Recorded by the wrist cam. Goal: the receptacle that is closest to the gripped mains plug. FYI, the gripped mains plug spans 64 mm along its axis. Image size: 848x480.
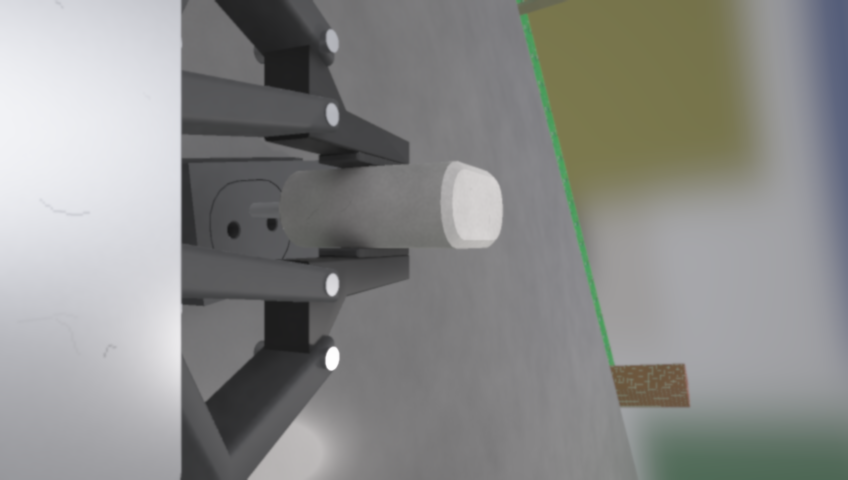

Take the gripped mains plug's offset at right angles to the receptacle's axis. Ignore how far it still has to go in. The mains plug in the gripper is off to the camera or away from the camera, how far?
To the camera, 16.4 mm.
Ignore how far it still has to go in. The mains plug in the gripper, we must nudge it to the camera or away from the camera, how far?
Away from the camera, 16.4 mm.
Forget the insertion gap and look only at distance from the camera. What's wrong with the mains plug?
Too close to the camera.
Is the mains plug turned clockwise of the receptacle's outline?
Yes.
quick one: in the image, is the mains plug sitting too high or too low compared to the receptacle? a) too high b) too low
a
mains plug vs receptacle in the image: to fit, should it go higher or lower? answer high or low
low
